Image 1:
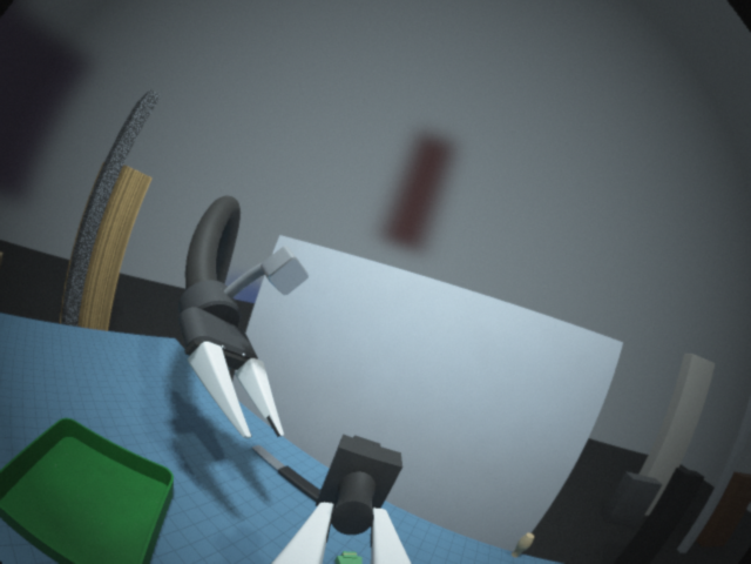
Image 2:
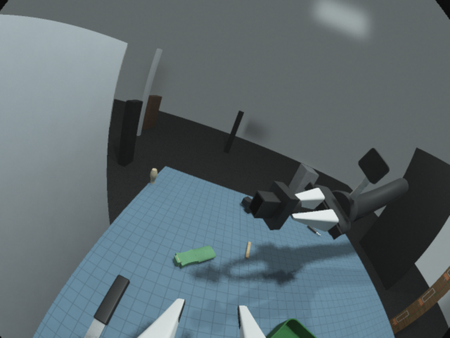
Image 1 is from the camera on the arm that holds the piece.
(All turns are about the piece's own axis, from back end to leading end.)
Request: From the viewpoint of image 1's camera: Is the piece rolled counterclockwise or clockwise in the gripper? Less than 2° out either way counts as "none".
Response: clockwise
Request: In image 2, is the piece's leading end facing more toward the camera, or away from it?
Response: toward
